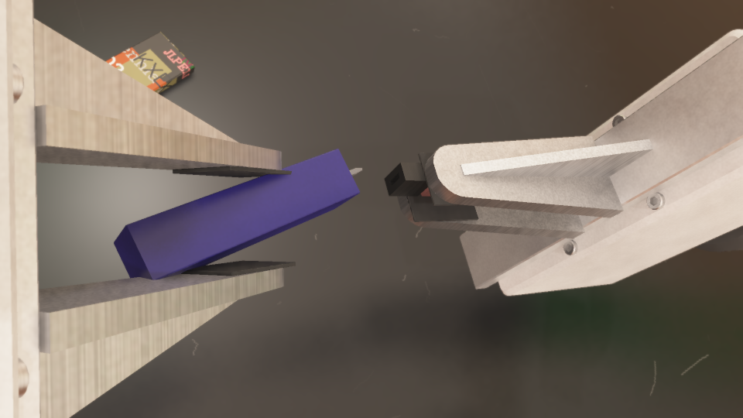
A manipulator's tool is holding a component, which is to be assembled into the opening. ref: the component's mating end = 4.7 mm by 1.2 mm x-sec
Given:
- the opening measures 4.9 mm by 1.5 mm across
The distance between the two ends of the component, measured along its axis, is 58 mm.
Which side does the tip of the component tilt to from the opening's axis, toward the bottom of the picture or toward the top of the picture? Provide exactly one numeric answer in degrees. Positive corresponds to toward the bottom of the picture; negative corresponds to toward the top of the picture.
-18.1

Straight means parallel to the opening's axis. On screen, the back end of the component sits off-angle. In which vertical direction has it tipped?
Down

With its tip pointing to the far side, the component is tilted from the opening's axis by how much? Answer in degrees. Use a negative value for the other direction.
9.9

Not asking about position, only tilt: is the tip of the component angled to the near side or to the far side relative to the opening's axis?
far side

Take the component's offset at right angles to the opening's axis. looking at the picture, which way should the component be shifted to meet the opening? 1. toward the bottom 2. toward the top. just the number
1

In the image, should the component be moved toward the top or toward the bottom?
Bottom

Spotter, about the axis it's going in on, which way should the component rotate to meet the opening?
Counterclockwise

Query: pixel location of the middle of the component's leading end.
(360, 170)

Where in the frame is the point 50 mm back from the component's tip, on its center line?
(173, 244)

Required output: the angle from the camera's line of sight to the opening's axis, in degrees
57.3°

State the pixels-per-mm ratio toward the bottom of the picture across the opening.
4.0

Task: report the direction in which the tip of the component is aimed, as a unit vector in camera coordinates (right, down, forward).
[0.73, -0.33, 0.60]

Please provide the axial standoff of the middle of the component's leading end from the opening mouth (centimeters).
0.86 cm

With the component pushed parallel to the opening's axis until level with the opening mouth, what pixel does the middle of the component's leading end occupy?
(389, 170)

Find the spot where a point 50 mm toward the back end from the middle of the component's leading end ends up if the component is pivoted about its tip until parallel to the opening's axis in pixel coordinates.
(148, 165)
